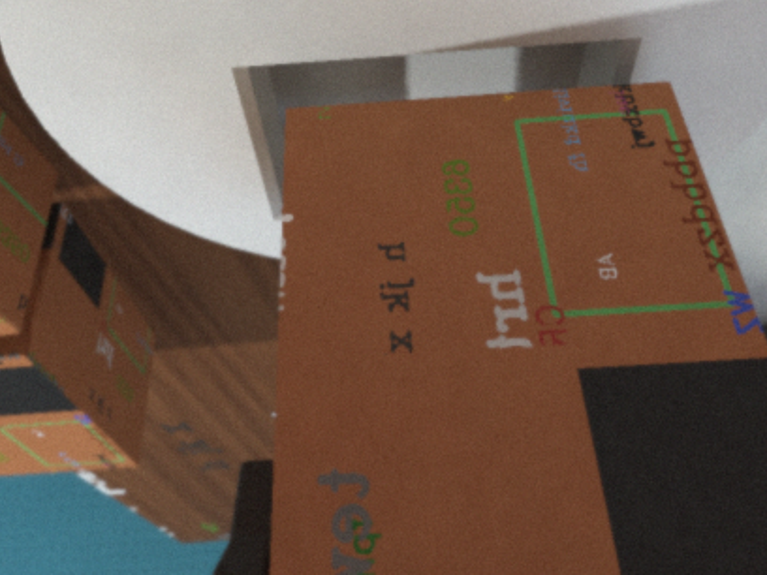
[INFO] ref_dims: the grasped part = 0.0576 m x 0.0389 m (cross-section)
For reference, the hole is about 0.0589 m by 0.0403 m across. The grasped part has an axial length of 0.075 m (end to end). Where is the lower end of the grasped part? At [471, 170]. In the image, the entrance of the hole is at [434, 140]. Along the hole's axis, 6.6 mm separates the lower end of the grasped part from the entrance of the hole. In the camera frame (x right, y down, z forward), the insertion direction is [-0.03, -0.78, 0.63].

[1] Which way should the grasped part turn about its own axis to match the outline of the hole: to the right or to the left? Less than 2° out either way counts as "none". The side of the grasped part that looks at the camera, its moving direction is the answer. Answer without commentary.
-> none

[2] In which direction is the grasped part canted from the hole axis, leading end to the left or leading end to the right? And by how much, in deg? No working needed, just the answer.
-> Left, 0.1°

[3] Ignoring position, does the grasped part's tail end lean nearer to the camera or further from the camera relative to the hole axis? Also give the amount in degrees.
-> Nearer, 1.2°
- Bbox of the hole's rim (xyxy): [246, 47, 626, 214]
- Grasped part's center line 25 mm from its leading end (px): [491, 303]
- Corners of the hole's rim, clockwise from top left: [246, 75], [626, 47], [588, 194], [282, 214]
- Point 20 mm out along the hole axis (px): [445, 240]
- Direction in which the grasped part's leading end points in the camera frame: [-0.03, -0.76, 0.65]
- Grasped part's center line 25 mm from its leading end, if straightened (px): [491, 305]
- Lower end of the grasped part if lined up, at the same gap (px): [438, 172]
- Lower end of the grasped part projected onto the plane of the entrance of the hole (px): [467, 139]
